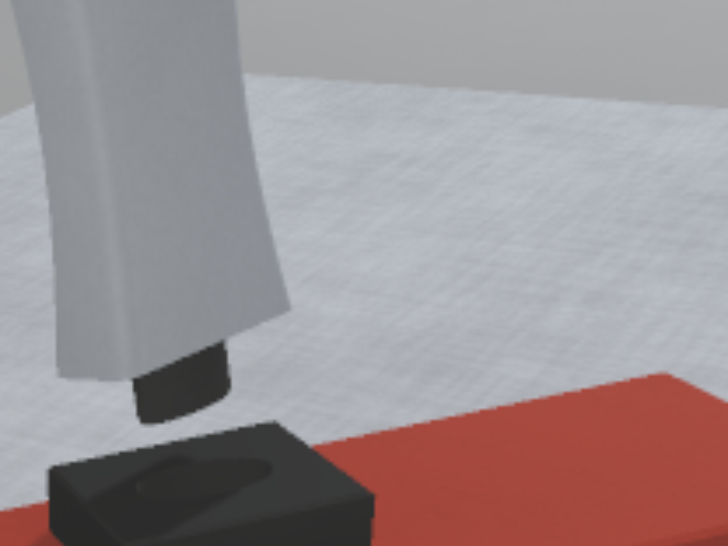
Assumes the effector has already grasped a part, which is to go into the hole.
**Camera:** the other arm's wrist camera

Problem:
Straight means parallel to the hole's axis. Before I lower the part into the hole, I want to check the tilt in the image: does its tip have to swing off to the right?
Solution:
No

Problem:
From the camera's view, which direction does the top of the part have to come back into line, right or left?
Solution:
Right

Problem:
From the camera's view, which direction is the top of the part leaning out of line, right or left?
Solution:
Left

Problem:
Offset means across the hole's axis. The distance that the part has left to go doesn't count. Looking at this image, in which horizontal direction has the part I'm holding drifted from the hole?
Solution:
To the left.

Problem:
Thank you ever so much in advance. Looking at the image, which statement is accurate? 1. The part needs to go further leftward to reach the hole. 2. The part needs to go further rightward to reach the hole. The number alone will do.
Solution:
2

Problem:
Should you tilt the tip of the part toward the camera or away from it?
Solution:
away

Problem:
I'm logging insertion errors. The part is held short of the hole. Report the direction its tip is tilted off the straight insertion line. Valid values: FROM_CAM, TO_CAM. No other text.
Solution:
TO_CAM

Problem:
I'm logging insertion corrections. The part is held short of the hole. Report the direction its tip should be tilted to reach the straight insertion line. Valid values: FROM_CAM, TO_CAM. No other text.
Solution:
FROM_CAM
